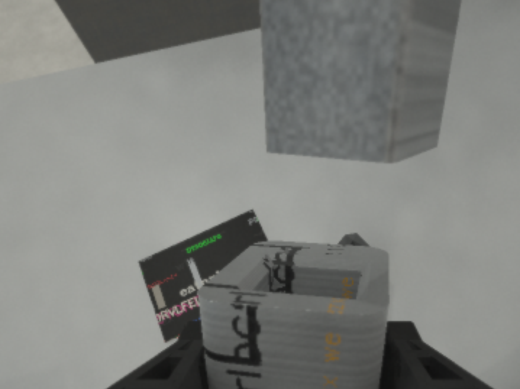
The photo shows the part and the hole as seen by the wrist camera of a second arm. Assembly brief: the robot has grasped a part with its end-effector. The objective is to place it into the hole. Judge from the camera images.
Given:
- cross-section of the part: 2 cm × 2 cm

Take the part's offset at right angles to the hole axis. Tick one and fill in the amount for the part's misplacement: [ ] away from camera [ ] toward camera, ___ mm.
Toward camera, 11.0 mm

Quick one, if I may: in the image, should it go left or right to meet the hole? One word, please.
left

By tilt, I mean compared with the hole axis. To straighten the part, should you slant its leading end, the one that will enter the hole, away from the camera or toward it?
toward

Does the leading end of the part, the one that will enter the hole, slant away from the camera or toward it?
away
